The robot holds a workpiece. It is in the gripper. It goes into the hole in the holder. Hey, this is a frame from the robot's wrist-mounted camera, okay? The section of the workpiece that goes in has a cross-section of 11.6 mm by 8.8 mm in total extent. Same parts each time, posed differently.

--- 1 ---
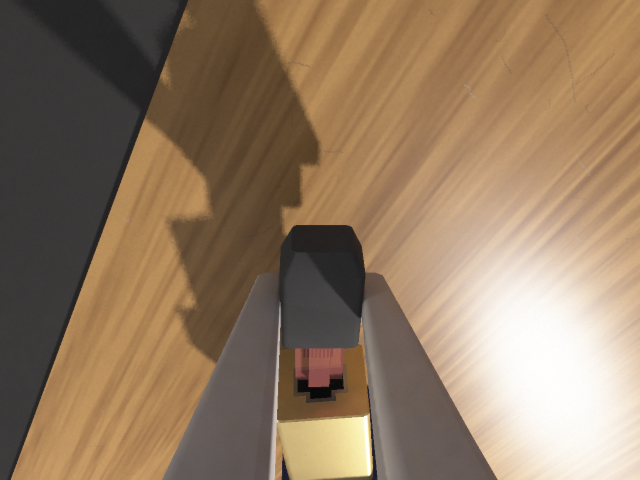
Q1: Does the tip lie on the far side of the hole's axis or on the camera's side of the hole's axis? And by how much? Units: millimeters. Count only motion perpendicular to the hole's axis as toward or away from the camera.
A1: Camera's side, 1.9 mm

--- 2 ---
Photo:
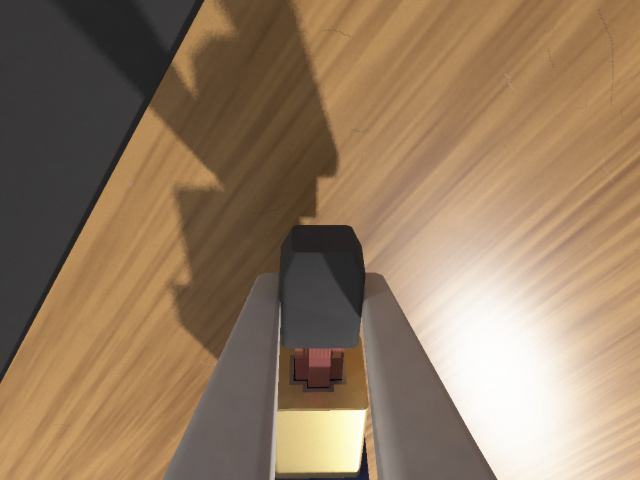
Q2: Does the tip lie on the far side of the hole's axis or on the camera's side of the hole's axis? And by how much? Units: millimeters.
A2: 0.0 mm

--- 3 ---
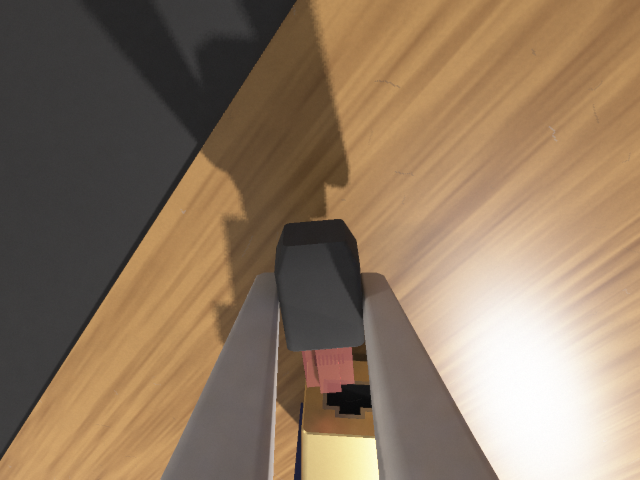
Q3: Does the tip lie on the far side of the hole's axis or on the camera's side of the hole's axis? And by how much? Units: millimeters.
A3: Camera's side, 2.0 mm

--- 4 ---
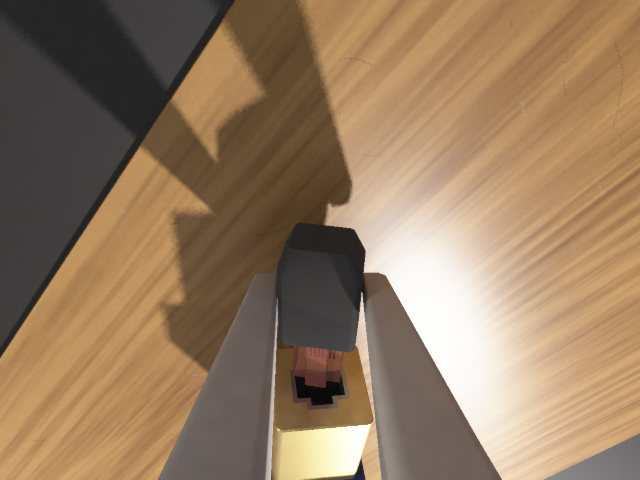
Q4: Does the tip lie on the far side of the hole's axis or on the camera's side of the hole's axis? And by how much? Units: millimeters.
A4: Far side, 2.3 mm

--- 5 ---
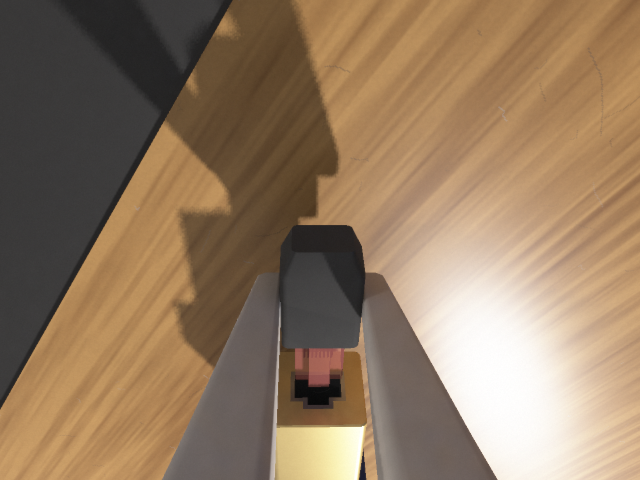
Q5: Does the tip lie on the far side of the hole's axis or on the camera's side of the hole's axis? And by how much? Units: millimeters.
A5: 0.0 mm

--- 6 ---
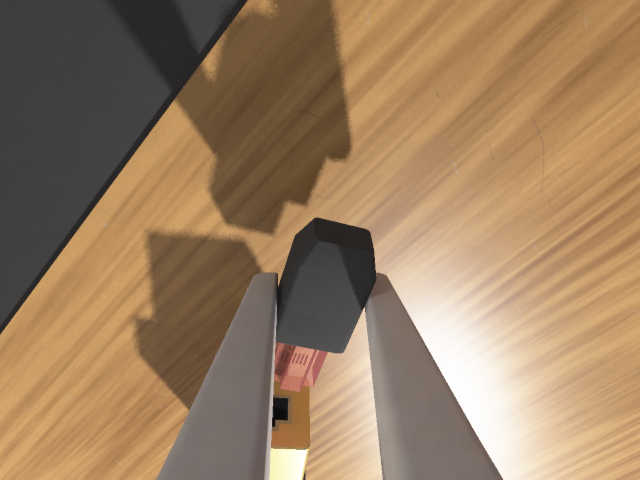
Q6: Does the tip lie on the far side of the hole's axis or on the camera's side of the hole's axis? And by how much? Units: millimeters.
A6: Camera's side, 2.8 mm

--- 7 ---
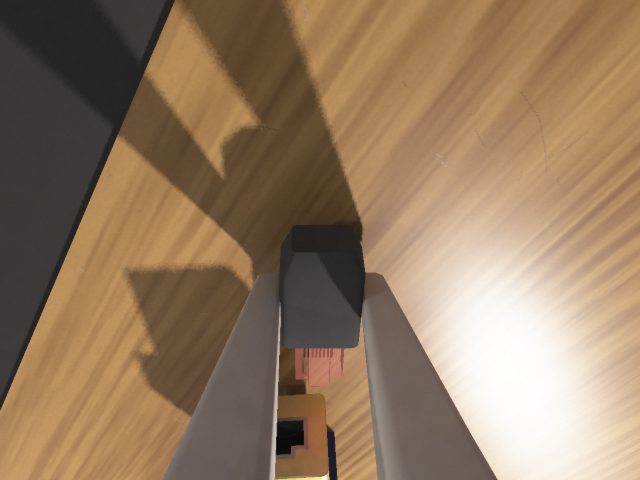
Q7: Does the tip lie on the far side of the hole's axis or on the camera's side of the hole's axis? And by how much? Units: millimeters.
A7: Far side, 7.8 mm

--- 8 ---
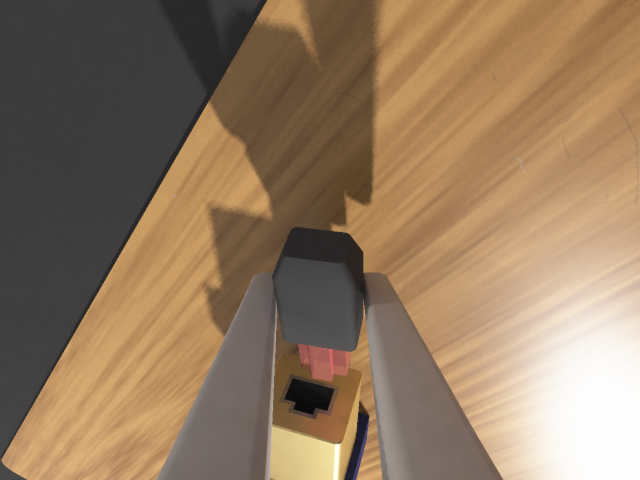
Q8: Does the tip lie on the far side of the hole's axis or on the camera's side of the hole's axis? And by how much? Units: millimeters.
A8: Far side, 1.5 mm
